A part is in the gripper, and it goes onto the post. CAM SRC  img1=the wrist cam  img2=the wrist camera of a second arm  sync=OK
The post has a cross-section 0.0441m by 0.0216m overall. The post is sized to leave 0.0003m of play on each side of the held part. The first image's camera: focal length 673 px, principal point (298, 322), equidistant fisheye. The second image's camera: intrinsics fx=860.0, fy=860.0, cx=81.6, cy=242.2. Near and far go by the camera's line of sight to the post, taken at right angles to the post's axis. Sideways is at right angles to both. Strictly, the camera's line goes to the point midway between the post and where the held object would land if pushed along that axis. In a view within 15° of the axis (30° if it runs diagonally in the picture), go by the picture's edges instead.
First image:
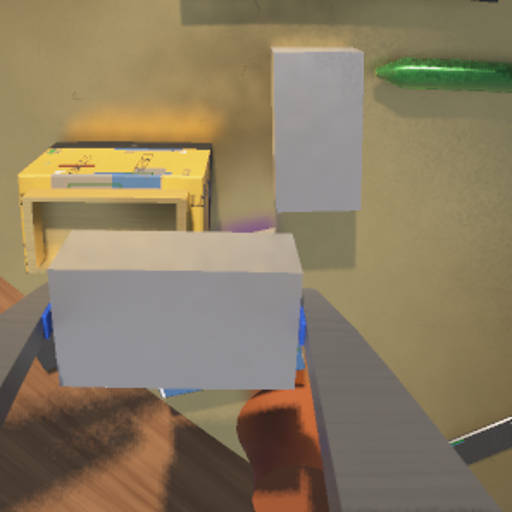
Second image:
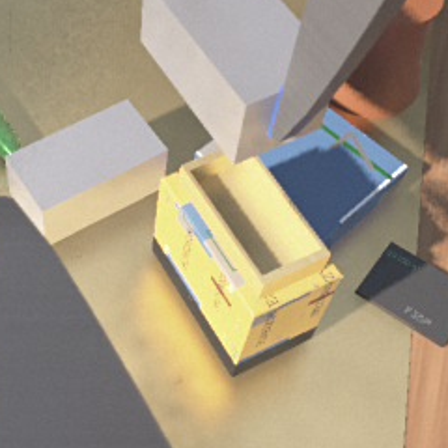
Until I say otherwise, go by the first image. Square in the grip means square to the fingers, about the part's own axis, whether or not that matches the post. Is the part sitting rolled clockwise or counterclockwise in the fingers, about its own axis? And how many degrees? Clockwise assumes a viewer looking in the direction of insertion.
0.0 degrees
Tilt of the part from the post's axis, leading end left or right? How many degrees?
Left, 1.3 degrees
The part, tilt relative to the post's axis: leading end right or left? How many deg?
Left, 1.3 degrees
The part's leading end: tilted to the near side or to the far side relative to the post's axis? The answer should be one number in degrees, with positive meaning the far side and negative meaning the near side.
0.7
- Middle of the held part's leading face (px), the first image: (181, 285)
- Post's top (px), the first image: (103, 236)
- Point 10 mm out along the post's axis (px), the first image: (96, 250)
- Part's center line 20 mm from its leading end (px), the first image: (175, 326)
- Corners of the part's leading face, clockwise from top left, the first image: (71, 230), (292, 233), (285, 338), (79, 334)
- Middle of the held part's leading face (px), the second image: (227, 83)
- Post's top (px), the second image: (253, 208)
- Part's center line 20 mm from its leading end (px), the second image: (236, 27)
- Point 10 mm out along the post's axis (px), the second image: (259, 188)
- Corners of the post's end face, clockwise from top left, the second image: (180, 165), (244, 138), (330, 254), (263, 285)
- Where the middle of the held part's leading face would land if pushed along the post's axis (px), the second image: (214, 148)
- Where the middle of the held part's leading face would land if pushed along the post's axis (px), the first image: (190, 242)
